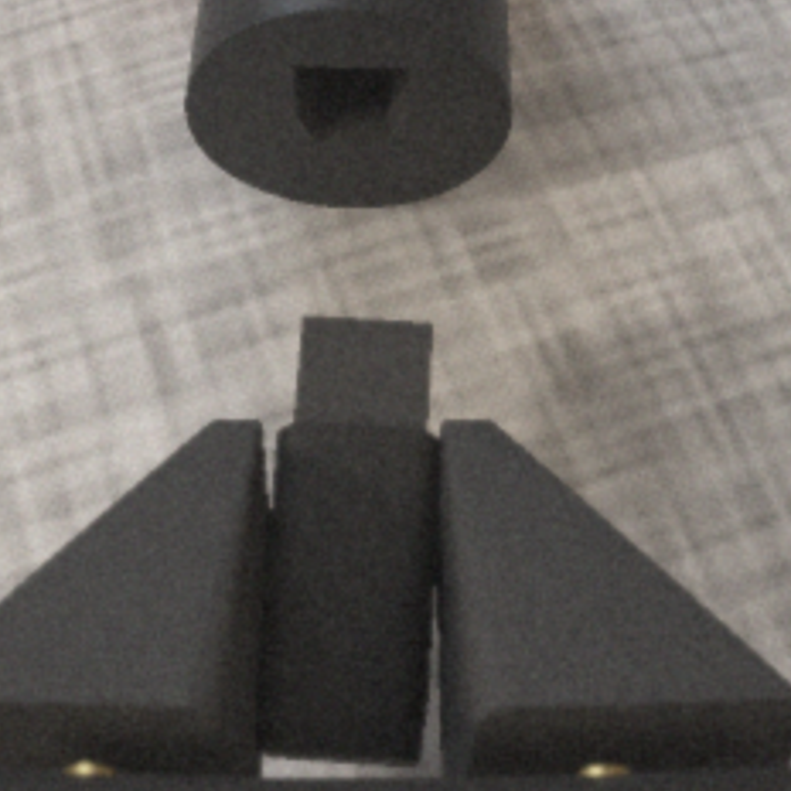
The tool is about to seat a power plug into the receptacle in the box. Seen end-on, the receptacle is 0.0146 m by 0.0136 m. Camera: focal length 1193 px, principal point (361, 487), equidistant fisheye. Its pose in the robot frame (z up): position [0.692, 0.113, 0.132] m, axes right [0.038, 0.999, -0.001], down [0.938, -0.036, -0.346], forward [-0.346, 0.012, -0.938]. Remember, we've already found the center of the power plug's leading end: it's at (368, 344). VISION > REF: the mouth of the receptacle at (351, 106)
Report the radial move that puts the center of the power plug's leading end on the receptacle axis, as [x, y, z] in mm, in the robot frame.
[-0.2, -3.0, -1.4]
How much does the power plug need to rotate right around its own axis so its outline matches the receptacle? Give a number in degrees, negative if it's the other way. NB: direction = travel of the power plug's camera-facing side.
0
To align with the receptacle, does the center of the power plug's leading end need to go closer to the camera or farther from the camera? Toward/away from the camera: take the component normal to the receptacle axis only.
Farther
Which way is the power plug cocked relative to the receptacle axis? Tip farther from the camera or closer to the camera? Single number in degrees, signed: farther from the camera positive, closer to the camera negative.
-5
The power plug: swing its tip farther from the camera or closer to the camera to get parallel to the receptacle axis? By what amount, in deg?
Farther, 5 deg
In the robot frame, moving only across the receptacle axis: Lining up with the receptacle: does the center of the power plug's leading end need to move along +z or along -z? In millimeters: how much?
-z, 1.4 mm
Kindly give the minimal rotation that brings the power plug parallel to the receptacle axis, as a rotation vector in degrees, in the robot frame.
[0, -5, 2]
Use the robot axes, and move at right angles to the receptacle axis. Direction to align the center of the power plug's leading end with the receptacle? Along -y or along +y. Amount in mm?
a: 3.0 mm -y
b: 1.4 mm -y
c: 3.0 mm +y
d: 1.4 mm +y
a
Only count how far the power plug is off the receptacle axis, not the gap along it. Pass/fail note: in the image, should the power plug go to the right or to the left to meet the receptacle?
To the left
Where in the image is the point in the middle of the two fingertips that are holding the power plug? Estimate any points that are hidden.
(352, 474)
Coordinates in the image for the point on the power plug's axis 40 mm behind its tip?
(341, 722)
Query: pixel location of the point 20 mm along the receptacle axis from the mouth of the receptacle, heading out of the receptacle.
(344, 243)
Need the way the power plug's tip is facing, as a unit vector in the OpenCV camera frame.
[0.07, -0.96, 0.27]
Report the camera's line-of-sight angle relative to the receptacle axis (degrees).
51 deg
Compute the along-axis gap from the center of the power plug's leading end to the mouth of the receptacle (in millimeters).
33.4 mm
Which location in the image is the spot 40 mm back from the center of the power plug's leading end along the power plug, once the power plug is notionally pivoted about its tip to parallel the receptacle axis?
(355, 719)
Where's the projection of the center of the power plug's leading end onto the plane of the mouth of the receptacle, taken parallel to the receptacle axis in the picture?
(375, 99)
